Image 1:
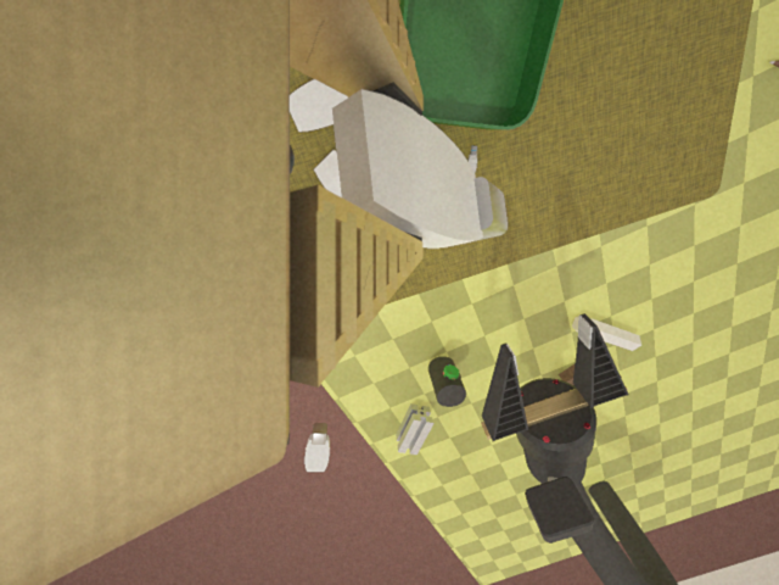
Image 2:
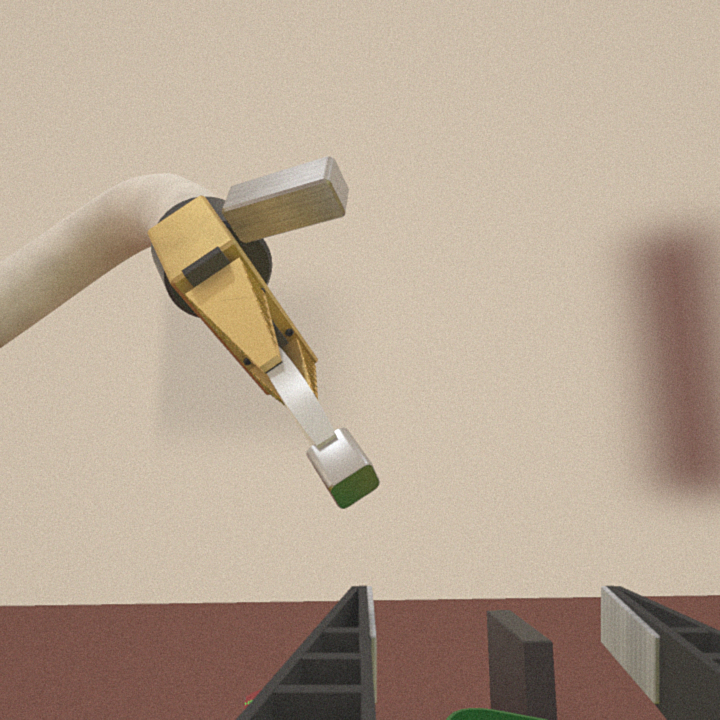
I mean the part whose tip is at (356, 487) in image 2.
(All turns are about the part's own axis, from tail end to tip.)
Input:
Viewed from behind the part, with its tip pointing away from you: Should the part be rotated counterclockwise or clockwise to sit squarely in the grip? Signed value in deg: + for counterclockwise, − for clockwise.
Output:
-7

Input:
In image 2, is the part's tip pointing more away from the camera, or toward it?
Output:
toward
